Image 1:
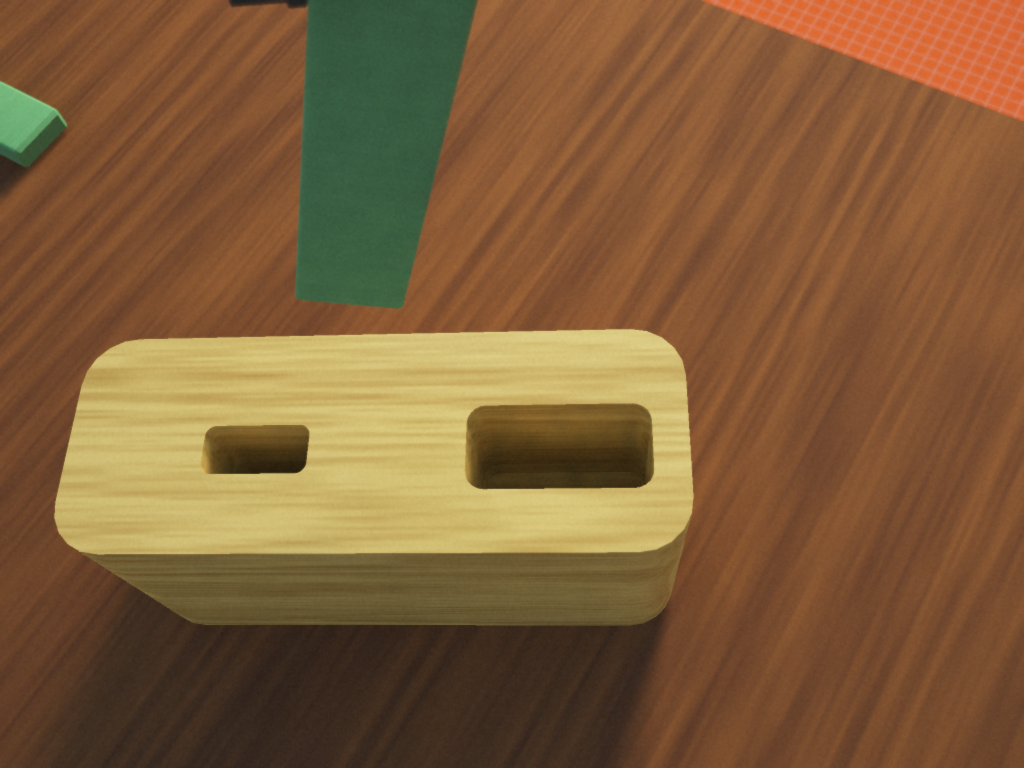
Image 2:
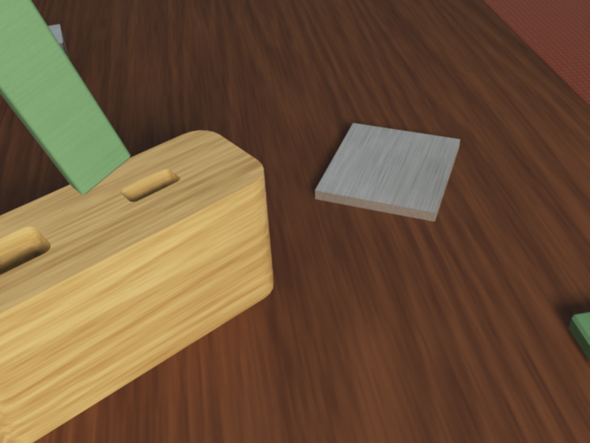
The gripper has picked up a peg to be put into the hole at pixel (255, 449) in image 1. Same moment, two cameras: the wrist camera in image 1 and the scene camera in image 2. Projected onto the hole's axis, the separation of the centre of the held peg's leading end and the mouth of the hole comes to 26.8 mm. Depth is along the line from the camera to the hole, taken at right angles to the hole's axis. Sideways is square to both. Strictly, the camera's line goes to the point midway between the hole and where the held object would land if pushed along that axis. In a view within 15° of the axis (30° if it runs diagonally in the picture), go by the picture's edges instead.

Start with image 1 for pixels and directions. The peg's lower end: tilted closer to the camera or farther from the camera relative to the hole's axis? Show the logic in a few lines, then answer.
Lower end at (350, 287)
50 mm back along its center line: (376, 103)
If it were straight, that would be at (268, 92)
The difference has a component of 48.6 px closer to the camera
At about 5.8 px/mm, that's 48.6 / 5.8 = 8.4 mm
Its tail end leans asin(8.4 / 50) = 10° that way, so its lower end points farther from the camera
=> farther
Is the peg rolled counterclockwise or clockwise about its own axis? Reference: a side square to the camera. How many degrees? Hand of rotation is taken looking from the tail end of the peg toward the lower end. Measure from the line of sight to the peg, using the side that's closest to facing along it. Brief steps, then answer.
Across its lower end, its midline runs from (303, 283) to (396, 291)
Square to the camera, that would run from (303, 280) to (396, 294)
So it's rolled about 4° counterclockwise
=> counterclockwise, 4°
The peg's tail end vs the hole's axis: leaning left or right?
right
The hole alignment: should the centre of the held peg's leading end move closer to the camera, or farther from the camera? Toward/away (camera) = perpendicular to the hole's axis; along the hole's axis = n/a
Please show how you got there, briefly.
Image 1: lower end at (350, 287), hole at (255, 449)
Image 2: lower end at (102, 172), hole at (150, 185)
Let g be the gap along the axis, d the offset away from image 1's camera, and s the offset to the right in image 1
s ≈ 29.9 mm
In image 1 it looks 12.6 mm out along the axis: 0.48 g + 0.87 d - 0.13 s = 12.6
In image 2 it looks 6.5 mm out along the axis: 0.82 g - 0.32 d - 0.47 s = 6.5
Solving: g = 26.7 mm, d = 4.2 mm
=> closer
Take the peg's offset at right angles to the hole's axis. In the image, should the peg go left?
Yes
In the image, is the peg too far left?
No
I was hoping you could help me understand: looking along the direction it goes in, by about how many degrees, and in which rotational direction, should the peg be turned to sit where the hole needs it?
2° clockwise
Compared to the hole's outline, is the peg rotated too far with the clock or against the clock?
against
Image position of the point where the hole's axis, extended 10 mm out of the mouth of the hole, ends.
(238, 428)
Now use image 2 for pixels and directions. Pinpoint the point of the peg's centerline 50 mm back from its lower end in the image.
(6, 36)
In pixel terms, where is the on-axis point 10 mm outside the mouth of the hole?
(145, 162)
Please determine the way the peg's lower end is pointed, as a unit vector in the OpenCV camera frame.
[0.27, 0.62, 0.73]
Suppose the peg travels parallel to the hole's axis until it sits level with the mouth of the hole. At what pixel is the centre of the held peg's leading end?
(120, 239)
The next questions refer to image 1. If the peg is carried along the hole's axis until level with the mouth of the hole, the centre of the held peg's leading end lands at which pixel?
(379, 357)
